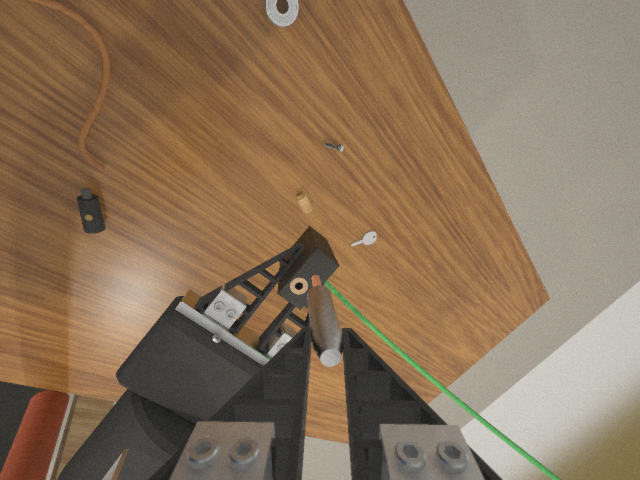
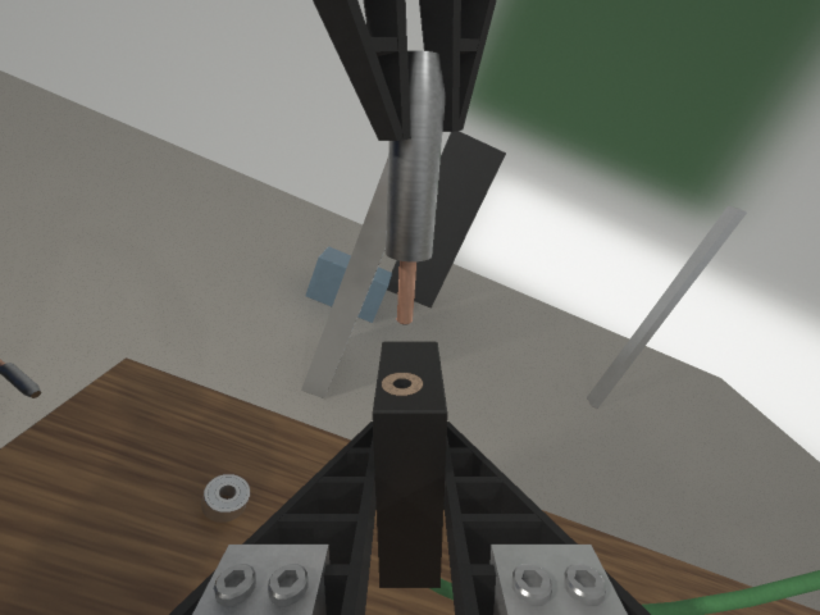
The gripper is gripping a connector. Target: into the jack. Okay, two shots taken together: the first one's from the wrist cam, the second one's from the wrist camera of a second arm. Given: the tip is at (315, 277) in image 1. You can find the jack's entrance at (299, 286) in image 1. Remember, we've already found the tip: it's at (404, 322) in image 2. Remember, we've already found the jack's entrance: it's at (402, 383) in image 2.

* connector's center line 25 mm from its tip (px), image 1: (320, 304)
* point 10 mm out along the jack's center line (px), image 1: (299, 293)
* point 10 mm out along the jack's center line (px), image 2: (401, 345)
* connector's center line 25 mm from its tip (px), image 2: (410, 224)
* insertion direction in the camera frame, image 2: [0.00, 0.93, 0.37]
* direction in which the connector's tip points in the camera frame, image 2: [-0.06, 0.90, 0.44]
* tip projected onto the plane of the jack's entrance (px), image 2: (404, 359)
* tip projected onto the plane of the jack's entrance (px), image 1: (313, 270)
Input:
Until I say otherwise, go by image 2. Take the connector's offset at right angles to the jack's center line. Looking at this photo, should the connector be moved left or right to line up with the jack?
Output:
It should be moved left.
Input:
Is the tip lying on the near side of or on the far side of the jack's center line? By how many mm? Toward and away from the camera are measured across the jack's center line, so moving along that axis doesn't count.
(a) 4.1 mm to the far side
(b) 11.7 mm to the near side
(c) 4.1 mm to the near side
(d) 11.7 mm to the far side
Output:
d
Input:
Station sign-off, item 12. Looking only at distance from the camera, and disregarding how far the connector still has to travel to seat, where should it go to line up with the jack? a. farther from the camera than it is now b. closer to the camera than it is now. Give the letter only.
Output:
b
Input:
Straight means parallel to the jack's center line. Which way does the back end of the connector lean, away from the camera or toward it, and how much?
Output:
Toward the camera, 4 degrees.
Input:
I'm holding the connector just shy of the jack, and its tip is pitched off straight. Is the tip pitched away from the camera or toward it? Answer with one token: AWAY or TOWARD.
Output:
AWAY
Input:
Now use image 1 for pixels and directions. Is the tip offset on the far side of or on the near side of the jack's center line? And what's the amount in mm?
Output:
7.4 mm to the near side
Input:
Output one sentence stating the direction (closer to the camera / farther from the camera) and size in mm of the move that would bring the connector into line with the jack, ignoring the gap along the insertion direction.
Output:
Move it 7.4 mm farther from the camera.
